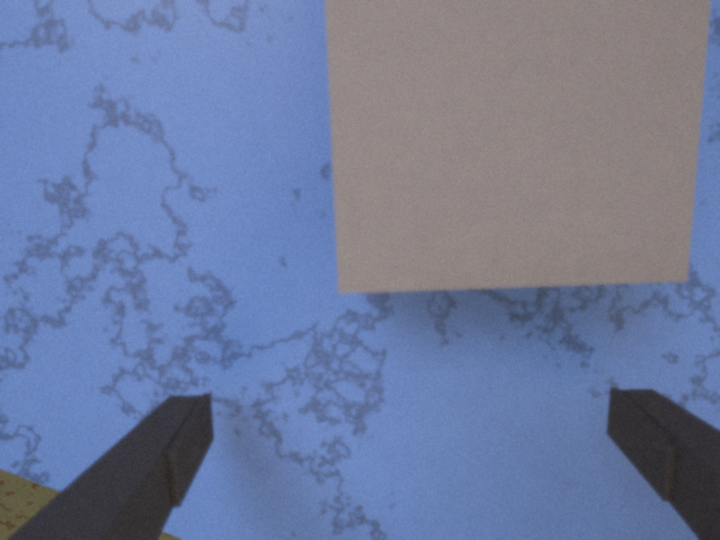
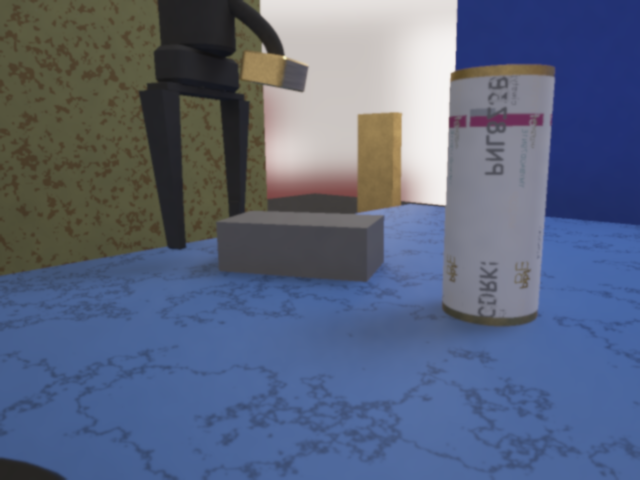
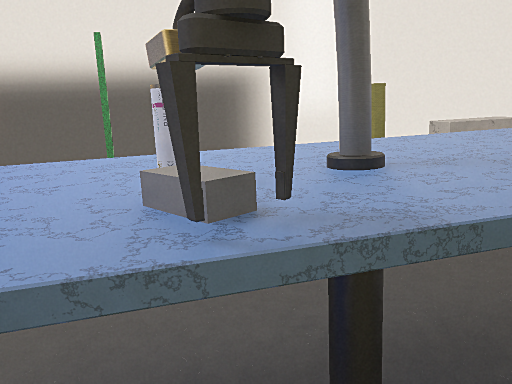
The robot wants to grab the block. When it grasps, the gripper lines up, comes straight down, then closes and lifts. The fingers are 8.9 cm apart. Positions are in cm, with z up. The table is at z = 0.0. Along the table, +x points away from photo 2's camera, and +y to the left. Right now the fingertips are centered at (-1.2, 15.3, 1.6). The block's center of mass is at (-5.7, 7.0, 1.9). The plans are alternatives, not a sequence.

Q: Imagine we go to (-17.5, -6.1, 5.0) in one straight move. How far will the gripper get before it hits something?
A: About 9.6 cm

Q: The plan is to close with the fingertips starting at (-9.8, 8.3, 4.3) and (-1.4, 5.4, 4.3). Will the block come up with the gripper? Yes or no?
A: No

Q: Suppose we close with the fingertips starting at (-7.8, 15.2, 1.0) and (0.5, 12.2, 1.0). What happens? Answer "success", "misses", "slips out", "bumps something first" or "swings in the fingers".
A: misses

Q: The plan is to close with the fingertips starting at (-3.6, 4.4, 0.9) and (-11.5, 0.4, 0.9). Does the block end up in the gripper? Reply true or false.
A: false

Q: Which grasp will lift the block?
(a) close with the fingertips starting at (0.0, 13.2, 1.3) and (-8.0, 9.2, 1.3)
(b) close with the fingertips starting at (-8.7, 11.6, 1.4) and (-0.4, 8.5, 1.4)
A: (b)
